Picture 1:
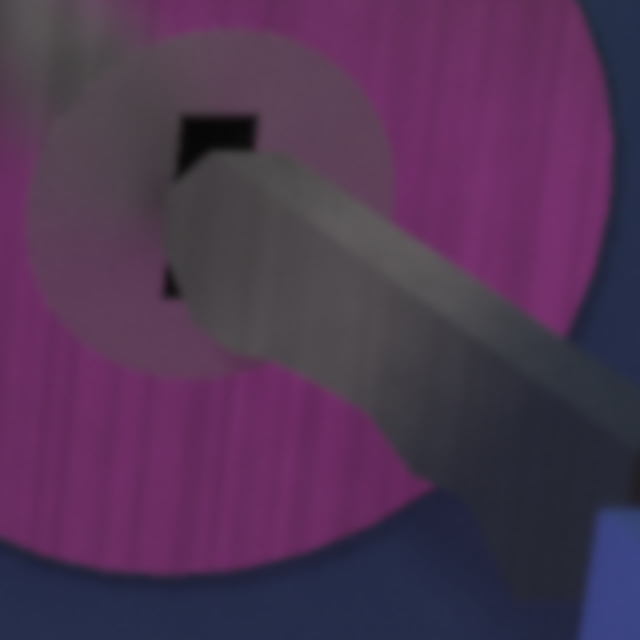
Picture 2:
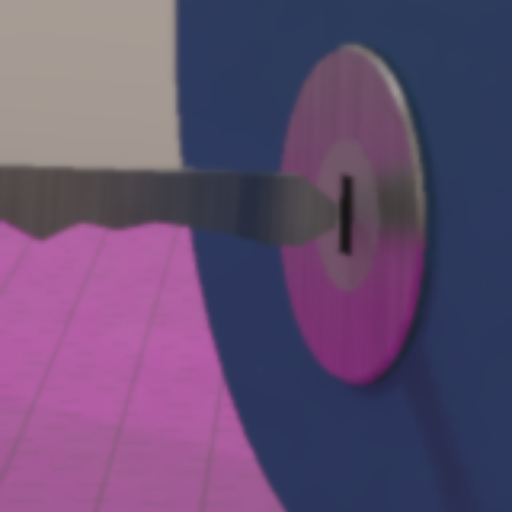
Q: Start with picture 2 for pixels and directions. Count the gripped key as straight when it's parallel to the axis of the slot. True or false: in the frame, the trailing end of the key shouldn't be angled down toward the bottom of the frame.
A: False

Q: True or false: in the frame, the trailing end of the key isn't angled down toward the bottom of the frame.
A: True

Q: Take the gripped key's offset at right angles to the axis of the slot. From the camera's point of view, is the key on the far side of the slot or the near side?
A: The far side

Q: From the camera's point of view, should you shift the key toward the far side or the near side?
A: The near side

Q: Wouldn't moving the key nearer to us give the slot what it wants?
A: Yes
